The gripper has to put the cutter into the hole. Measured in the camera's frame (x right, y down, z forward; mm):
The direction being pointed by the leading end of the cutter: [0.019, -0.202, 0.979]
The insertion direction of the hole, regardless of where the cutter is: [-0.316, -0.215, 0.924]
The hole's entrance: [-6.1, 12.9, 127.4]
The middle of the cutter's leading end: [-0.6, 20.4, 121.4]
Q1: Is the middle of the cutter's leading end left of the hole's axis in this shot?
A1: No

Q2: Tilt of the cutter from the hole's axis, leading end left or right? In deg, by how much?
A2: Right, 19 degrees

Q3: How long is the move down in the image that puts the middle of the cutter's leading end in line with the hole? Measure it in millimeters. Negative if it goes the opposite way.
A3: -6
